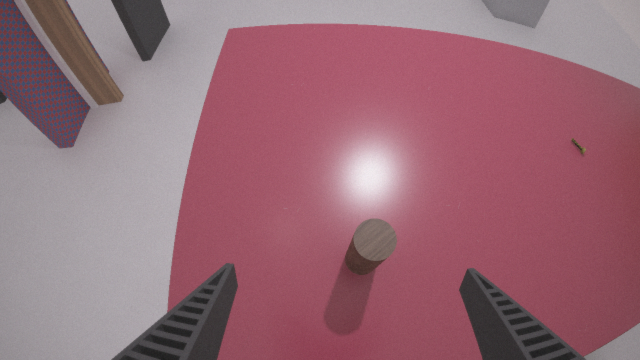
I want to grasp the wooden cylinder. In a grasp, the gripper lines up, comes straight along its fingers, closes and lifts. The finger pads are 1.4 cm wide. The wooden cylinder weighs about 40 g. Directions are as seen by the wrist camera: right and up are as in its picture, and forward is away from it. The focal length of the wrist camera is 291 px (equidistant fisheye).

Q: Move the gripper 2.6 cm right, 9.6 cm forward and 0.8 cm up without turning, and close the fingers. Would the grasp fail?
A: No
